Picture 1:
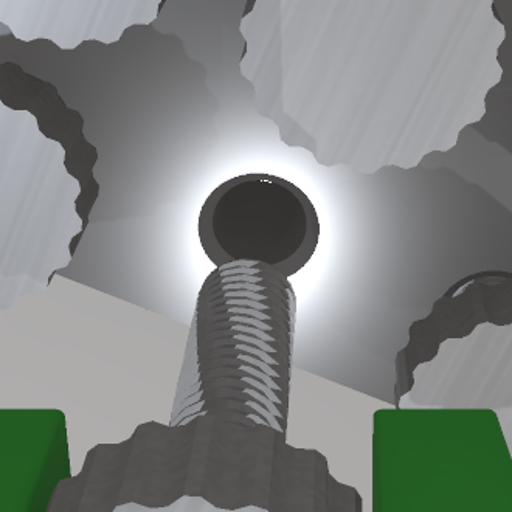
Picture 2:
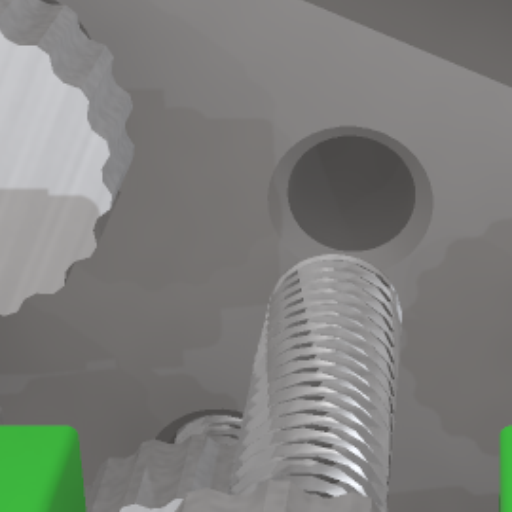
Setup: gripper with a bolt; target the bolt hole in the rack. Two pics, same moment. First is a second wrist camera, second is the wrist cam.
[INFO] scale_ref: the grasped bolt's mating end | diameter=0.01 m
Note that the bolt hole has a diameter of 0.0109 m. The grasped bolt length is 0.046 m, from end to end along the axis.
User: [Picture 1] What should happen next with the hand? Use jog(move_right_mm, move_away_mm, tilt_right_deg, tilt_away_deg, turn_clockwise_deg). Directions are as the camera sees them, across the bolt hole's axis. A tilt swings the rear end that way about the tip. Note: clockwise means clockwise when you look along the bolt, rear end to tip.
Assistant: jog(0.0, 0.3, 0, 0, 0)
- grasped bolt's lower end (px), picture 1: (247, 300)
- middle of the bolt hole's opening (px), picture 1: (258, 229)
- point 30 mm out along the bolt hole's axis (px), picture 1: (236, 371)
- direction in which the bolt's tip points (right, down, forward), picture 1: [0.01, -0.36, 0.93]
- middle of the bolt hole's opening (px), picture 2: (350, 202)
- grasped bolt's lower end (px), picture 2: (335, 308)
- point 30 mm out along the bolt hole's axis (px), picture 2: (322, 401)
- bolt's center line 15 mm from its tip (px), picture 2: (318, 424)
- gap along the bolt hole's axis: 17 mm
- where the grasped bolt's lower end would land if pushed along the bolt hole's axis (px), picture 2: (350, 205)
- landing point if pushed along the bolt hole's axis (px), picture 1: (258, 226)
